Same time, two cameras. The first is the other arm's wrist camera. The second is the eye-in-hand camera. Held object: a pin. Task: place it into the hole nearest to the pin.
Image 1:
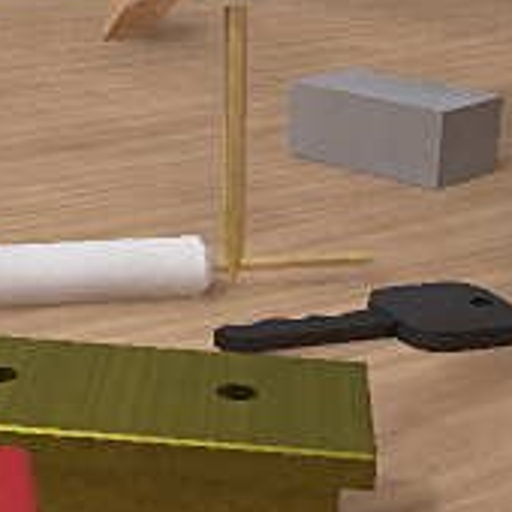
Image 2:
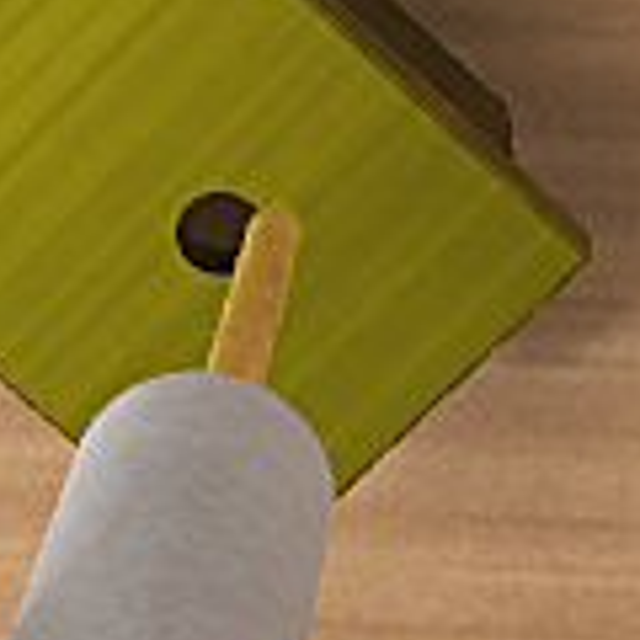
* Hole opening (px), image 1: [236, 392]
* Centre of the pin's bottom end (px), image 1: [233, 280]
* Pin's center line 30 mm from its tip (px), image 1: [235, 30]
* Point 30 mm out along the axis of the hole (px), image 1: [251, 141]
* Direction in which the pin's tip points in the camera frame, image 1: [0.02, 0.95, 0.31]
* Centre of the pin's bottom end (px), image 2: [281, 205]
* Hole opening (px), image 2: [221, 233]
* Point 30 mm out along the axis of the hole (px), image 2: [186, 460]
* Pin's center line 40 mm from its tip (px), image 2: [189, 542]
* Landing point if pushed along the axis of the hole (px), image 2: [289, 134]
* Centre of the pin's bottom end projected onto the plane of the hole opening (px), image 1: [228, 370]

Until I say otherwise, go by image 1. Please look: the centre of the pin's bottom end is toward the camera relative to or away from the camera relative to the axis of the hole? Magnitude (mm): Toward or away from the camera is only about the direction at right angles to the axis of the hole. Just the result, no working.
Away, 7 mm

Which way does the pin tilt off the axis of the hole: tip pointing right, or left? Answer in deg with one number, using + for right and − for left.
3

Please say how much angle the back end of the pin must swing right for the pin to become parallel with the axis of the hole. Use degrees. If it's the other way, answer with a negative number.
3

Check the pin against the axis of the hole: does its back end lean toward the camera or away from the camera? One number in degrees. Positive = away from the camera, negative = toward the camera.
-2

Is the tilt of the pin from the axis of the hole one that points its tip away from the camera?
Yes

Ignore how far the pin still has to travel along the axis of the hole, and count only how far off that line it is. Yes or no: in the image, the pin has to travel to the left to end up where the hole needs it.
No

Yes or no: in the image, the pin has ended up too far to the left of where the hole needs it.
Yes

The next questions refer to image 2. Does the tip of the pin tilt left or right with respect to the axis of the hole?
Right

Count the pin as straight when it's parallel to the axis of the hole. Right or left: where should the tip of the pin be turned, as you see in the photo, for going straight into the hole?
left

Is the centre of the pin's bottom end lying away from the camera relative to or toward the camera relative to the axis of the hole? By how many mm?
Toward, 6 mm

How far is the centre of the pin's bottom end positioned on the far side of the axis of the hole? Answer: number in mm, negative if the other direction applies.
-6
